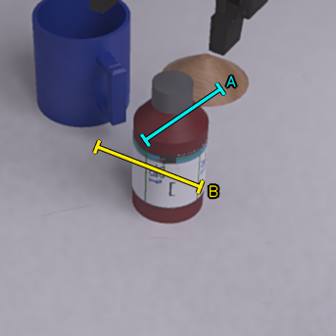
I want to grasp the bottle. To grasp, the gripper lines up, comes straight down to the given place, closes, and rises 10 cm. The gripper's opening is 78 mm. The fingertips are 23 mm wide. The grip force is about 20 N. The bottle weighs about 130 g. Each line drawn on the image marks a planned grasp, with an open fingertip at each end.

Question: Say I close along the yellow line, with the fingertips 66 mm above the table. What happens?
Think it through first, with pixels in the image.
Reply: Open fingertips: (97, 146) and (200, 186)
Way in: clear.
Between the pads: nothing. They close 5 mm to the side of it.
Answer: The fingers miss it, and close on air.
